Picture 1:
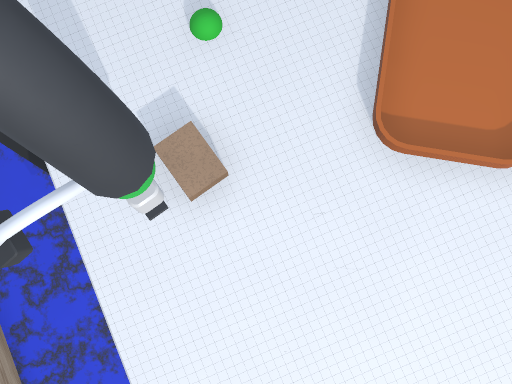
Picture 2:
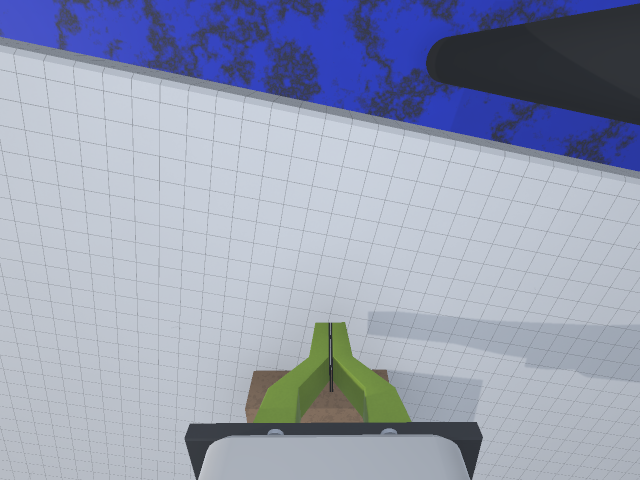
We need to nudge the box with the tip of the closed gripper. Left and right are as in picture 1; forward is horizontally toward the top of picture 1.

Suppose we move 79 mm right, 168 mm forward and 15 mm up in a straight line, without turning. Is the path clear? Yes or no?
No
